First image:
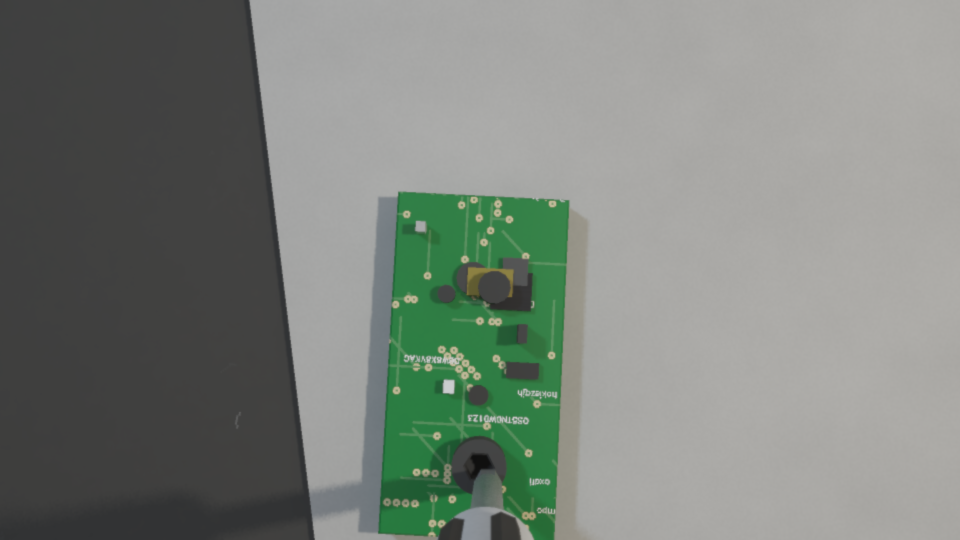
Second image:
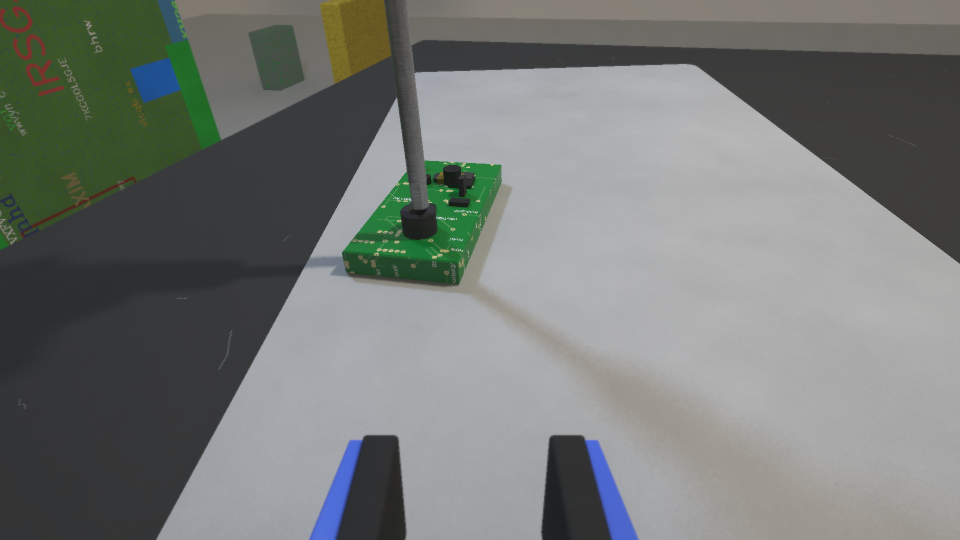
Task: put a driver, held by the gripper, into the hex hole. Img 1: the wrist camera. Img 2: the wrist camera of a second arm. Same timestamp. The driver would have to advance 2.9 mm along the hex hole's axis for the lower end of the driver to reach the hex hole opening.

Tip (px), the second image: (420, 206)
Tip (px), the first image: (487, 481)
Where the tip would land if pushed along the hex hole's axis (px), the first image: (487, 479)

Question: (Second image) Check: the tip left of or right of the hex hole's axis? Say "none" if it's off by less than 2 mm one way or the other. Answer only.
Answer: none
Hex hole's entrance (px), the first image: (478, 467)
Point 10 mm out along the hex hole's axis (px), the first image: (478, 473)
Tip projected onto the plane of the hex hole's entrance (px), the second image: (421, 214)

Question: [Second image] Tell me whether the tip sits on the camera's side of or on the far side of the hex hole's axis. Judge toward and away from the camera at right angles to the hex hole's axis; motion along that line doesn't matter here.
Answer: Camera's side

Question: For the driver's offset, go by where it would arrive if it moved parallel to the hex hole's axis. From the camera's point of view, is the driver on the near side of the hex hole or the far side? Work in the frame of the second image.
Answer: The near side.
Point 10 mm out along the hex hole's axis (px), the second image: (415, 184)
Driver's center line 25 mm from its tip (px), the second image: (412, 136)
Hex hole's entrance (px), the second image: (417, 210)
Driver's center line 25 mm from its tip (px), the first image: (487, 499)
